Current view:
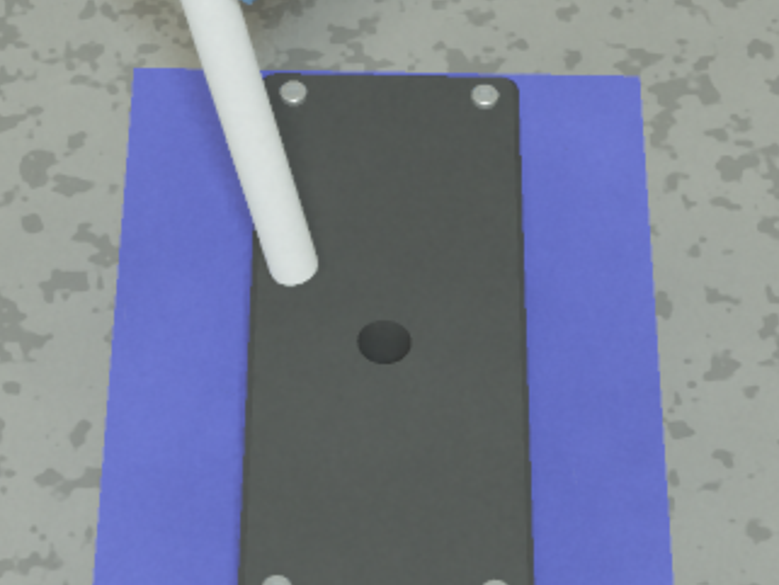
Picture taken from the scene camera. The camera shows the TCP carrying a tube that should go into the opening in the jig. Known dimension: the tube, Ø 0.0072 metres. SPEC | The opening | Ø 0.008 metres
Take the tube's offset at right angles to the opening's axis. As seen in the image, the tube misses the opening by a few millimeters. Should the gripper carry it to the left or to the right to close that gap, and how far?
To the right, 13.5 mm

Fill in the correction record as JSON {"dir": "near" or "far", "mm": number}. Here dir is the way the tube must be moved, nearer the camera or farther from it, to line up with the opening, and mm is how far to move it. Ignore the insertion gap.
{"dir": "near", "mm": 7.5}

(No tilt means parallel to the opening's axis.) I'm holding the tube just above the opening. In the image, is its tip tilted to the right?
Yes

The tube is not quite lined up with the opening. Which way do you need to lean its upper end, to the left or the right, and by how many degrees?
To the right, 10.8°

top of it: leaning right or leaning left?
left
